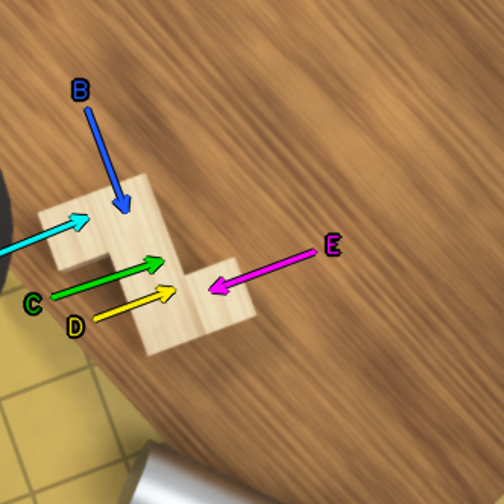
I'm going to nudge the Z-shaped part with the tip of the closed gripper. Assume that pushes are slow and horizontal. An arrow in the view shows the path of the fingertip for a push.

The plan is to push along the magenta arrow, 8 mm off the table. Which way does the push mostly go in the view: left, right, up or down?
left

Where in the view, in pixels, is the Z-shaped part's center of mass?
(146, 265)

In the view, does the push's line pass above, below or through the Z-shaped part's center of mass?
Below it

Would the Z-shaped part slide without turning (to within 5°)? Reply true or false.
false
